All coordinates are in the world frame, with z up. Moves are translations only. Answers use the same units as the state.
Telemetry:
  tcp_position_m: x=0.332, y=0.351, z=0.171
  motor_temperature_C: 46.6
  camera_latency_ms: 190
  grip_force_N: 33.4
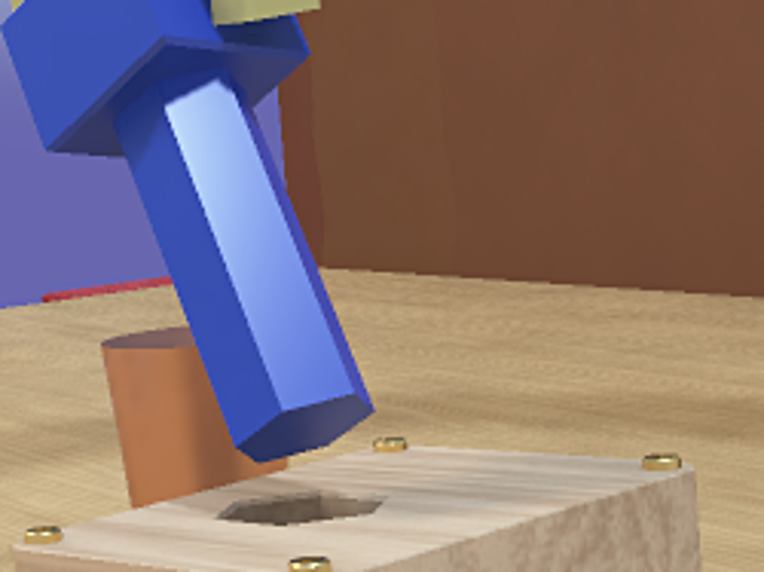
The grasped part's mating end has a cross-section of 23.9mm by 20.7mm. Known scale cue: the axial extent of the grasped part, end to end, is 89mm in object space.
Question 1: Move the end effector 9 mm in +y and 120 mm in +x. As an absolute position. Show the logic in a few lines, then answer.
Now at x=0.332, y=0.351, z=0.171
Move by x=0.120, y=0.009, z=0.000
x: 0.332 + 0.120 = 0.452
y: 0.351 + 0.009 = 0.360
z: 0.171 + 0.000 = 0.171
Answer: x=0.452, y=0.360, z=0.171
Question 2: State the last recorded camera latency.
190 ms
